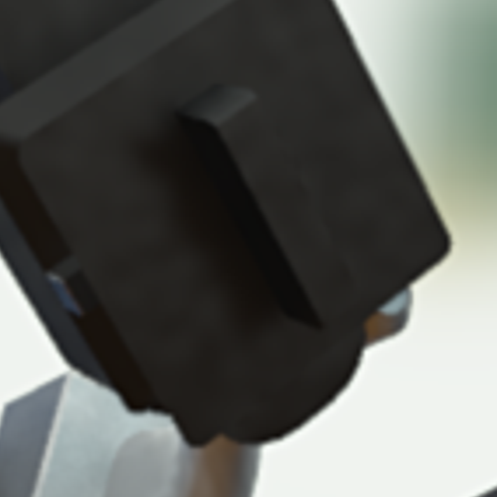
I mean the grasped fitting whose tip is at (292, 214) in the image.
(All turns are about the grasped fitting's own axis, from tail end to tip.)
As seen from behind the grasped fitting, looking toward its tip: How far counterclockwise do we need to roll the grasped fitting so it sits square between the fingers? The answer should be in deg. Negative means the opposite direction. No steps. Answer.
-31
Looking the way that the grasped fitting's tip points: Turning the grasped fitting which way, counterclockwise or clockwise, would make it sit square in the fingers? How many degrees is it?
clockwise, 31°
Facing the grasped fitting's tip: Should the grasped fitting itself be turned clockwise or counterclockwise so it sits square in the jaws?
counterclockwise
